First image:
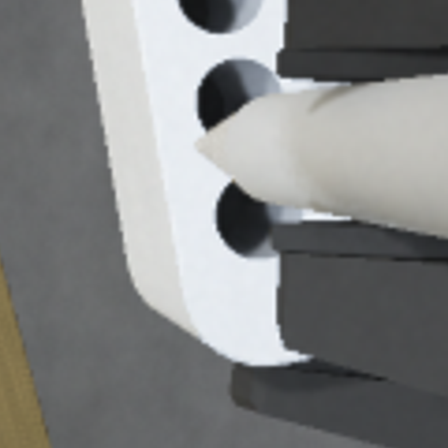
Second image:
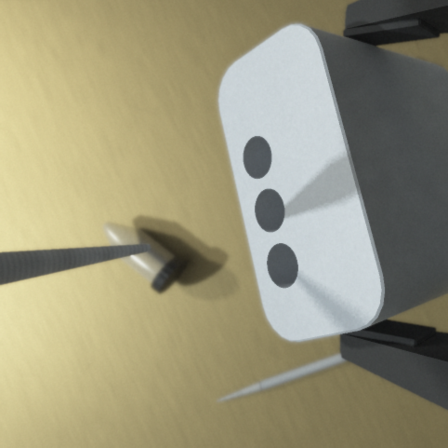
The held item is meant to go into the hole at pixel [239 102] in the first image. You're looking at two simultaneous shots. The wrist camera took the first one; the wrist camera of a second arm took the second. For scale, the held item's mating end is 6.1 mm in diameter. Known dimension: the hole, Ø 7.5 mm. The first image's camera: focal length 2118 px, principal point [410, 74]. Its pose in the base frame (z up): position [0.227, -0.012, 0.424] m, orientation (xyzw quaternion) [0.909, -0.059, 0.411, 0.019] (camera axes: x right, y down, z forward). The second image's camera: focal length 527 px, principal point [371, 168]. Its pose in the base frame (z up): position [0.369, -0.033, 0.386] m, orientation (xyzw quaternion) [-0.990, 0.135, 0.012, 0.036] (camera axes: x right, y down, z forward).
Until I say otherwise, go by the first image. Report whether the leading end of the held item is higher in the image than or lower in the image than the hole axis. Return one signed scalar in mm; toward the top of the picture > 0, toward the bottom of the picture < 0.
-3.5
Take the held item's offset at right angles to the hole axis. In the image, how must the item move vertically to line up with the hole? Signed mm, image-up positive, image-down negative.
+3.5 mm
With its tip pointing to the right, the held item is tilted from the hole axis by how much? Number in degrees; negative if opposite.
0.5
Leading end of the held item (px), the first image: [202, 145]
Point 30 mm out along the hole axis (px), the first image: [307, 95]
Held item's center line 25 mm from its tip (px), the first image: [254, 147]
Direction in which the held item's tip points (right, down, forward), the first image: [-0.23, 0.03, 0.97]
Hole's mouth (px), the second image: [269, 210]
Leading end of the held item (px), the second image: [148, 247]
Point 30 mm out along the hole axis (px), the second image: [88, 228]
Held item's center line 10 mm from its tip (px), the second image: [77, 257]
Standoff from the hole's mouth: 19.0 mm
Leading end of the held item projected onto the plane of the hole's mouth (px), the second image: [249, 233]
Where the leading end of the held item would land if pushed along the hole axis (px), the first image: [170, 144]
